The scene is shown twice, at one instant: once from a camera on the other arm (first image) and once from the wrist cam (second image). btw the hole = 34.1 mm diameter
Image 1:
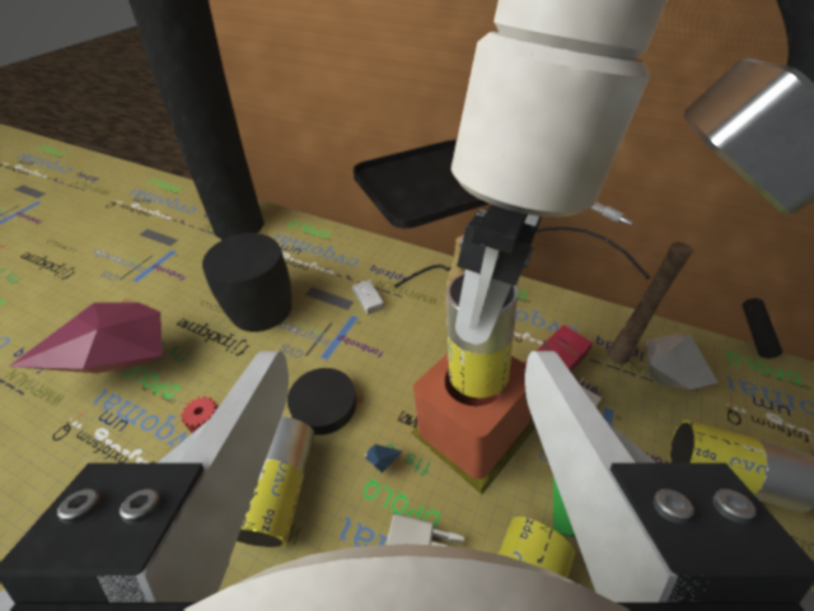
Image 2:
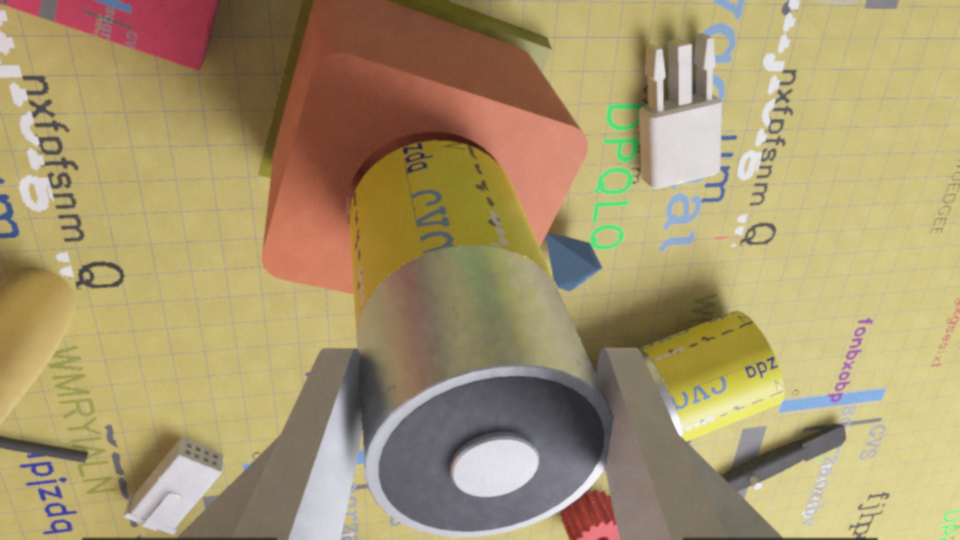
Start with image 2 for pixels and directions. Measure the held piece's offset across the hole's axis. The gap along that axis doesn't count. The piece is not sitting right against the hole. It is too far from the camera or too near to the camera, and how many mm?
Too near to the camera, by 2.6 mm.

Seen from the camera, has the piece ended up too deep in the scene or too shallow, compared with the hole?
Too shallow

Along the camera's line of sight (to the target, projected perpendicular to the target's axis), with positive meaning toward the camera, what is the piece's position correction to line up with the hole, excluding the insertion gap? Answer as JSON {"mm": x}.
{"mm": -2.6}
